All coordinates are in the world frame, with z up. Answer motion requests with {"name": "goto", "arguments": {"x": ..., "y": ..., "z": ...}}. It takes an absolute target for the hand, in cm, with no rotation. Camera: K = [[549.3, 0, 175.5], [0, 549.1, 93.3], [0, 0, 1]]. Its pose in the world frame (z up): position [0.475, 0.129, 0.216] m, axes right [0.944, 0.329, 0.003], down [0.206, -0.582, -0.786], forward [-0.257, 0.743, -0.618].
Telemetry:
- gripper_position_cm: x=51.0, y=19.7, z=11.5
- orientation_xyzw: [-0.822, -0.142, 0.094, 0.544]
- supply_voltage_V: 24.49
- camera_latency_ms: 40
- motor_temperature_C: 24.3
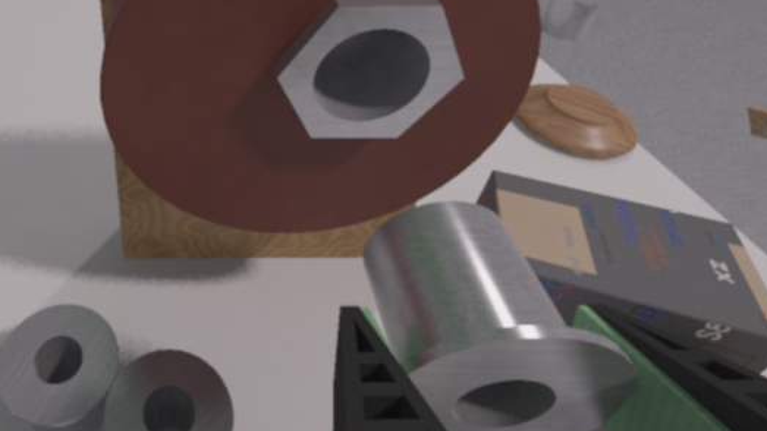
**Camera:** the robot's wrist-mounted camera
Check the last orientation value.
[-0.822, -0.142, 0.094, 0.544]

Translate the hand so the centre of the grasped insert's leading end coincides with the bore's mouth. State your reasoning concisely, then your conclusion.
Now at x=51.0, y=19.7, z=11.5
Move by x=-1.8, y=4.0, z=1.4
x: 51.0 - 1.8 = 49.2
y: 19.7 + 4.0 = 23.7
z: 11.5 + 1.4 = 12.9
Final answer: {"name": "goto", "arguments": {"x": 49.2, "y": 23.7, "z": 12.9}}
